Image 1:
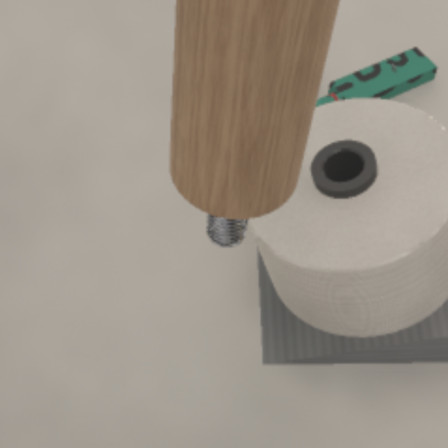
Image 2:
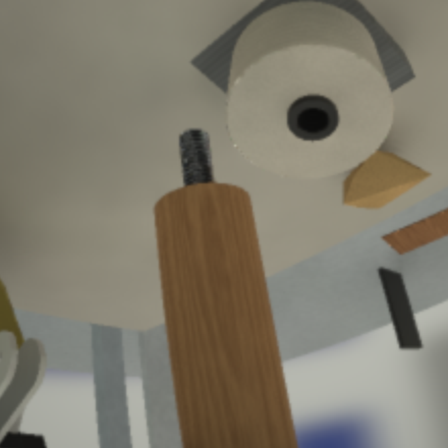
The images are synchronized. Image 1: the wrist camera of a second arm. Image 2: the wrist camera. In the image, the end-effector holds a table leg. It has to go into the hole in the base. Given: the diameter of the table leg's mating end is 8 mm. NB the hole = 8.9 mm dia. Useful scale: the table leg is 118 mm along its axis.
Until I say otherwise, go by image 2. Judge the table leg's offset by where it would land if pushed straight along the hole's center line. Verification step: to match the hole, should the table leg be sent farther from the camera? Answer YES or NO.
YES
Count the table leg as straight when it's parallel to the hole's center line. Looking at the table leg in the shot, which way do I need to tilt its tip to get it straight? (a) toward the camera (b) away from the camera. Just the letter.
b
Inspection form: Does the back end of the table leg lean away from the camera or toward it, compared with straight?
The back end leans 15.6° away from the camera.
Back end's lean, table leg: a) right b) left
a
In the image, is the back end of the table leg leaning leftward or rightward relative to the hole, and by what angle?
Rightward, 12.2°
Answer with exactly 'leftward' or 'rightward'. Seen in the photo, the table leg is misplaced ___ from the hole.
leftward
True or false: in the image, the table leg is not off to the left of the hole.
False
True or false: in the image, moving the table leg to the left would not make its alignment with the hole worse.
False
